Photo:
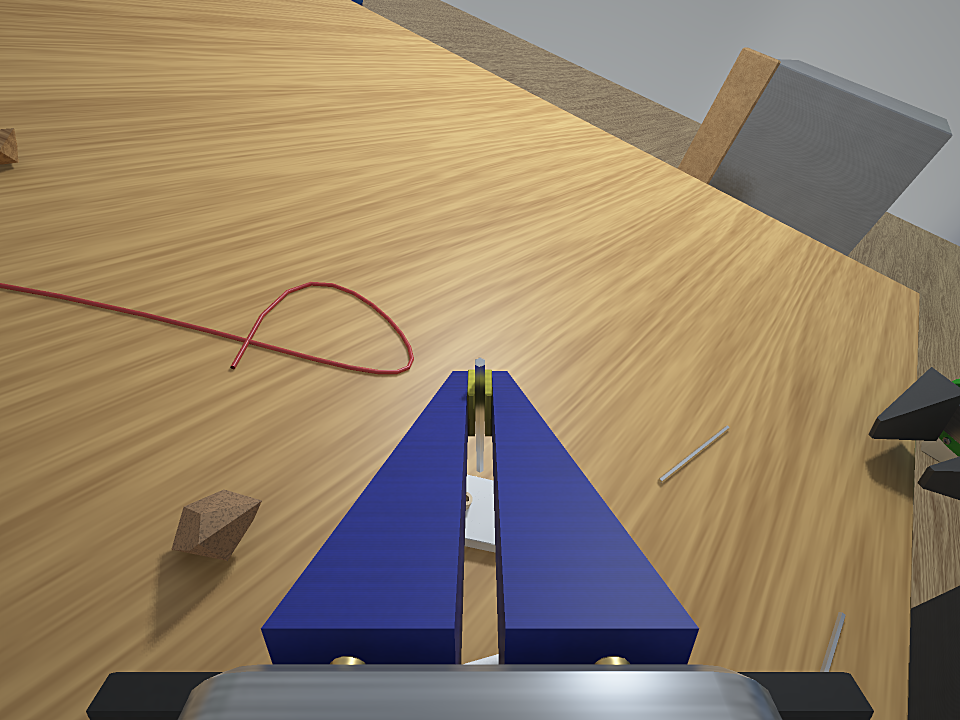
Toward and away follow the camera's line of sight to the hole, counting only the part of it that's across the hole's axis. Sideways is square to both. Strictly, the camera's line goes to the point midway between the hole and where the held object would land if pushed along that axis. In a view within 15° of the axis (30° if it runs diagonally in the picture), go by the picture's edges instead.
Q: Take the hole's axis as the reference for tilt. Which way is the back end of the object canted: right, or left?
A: It's canted left.
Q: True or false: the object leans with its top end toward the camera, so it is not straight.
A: True
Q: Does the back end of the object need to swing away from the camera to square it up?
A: Yes
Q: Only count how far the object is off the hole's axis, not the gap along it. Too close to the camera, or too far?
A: Too close.
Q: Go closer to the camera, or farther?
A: Farther.
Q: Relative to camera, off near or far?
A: Near
